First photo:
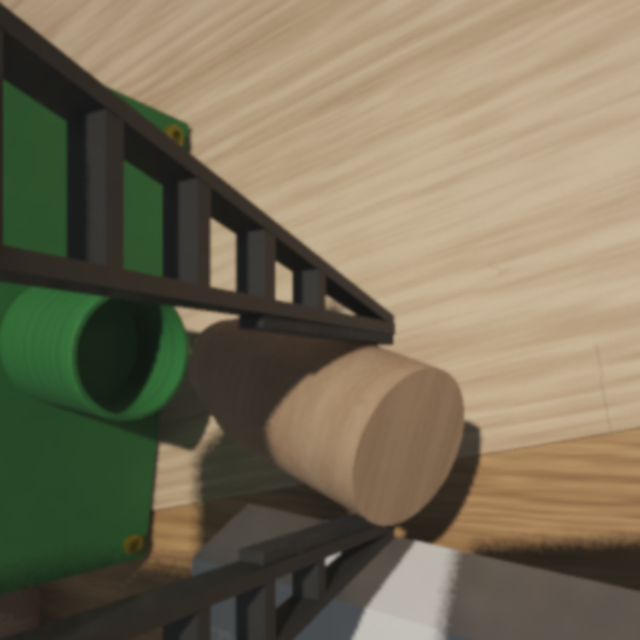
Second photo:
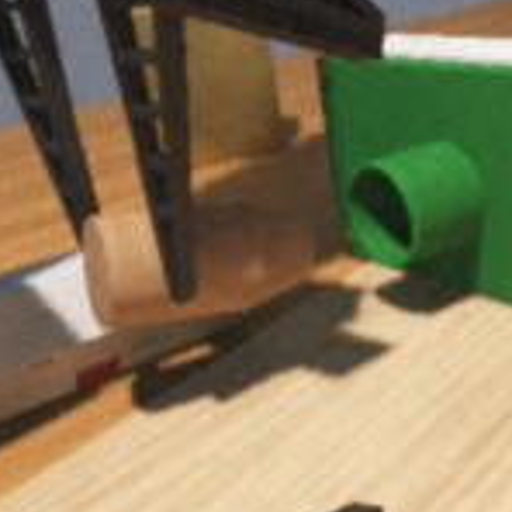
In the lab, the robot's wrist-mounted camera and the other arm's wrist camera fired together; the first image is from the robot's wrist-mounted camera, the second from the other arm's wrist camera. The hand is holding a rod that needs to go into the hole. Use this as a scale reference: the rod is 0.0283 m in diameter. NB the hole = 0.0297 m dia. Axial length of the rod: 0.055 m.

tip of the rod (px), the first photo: [224, 359]
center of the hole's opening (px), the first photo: [135, 354]
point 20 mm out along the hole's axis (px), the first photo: [194, 365]
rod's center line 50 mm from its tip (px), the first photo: [391, 437]
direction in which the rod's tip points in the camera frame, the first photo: [-0.76, -0.30, 0.58]
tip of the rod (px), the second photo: [301, 247]
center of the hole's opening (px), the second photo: [379, 217]
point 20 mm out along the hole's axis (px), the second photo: [323, 236]
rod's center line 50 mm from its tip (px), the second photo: [116, 271]
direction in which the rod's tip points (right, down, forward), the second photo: [0.86, -0.11, 0.50]
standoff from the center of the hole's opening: 29.0 mm
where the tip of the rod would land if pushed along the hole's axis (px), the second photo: [384, 218]
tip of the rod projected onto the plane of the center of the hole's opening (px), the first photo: [136, 344]
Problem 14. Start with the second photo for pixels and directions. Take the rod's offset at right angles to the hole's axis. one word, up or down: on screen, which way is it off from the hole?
down
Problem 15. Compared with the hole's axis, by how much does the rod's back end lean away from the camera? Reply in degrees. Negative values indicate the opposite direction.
6
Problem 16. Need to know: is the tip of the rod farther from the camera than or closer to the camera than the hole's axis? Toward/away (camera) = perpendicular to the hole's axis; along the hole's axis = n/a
closer
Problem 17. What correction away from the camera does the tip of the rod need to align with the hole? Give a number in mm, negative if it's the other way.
2.2
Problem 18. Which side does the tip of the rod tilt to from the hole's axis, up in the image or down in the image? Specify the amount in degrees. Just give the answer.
down, 11 degrees
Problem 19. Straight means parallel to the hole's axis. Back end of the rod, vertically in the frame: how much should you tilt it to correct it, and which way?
11°, down
